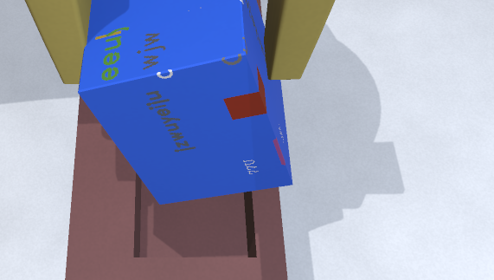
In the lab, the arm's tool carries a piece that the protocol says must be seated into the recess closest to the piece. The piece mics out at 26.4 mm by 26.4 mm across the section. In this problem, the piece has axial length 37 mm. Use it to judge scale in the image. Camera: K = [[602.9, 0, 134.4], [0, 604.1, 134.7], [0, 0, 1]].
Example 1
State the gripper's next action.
Tilt the piece's upper end 18.3 degrees right and 5.8 degrees towards the camera, pivoting on its lower end. Move the piece 5.5 mm left and 4.0 mm towards the camera. Then push it straight in.
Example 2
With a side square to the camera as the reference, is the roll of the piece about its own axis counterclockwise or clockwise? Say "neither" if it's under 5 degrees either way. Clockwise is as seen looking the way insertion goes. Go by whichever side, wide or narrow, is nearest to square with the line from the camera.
clockwise
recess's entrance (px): [193, 200]
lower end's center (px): [221, 140]
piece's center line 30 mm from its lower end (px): [174, 42]
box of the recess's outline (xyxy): [133, 147, 256, 257]
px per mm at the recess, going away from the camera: 3.9
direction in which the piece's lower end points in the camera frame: [0.37, 0.55, 0.74]
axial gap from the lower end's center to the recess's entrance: 23.9 mm
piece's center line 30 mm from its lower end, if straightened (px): [230, 53]
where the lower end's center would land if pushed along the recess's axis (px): [217, 186]
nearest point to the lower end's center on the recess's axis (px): [194, 155]
